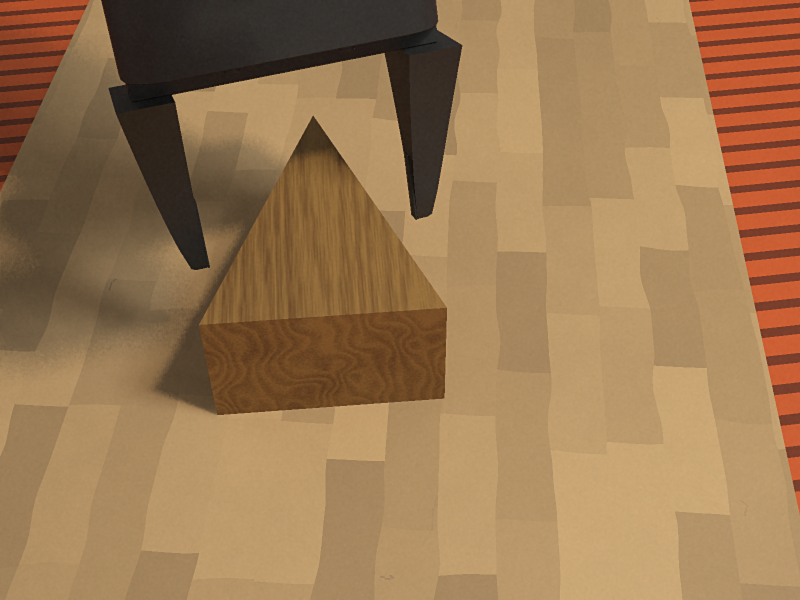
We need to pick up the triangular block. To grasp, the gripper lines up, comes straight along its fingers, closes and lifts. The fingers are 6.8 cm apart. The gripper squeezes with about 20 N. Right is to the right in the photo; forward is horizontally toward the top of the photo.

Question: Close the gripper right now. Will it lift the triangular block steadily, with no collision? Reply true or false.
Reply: true
